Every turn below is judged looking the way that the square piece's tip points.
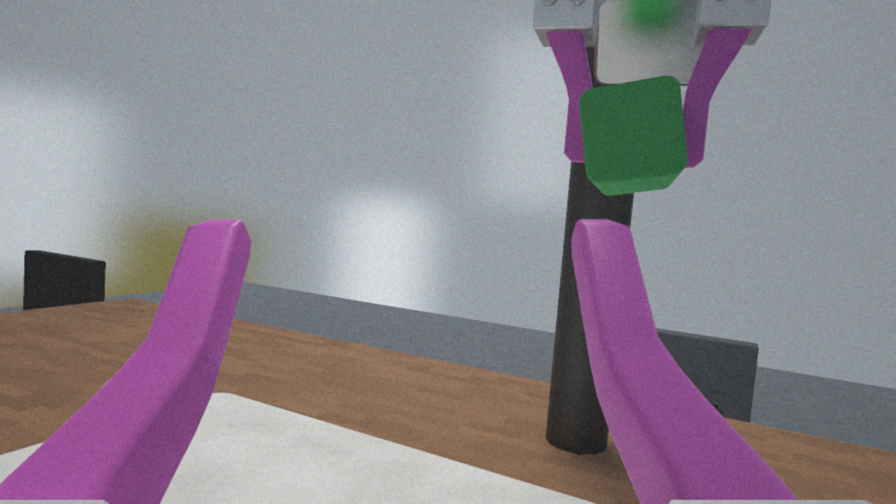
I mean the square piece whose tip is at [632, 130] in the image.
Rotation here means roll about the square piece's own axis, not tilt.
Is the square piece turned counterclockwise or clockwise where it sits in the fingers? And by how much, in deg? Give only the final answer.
clockwise, 11.0 deg
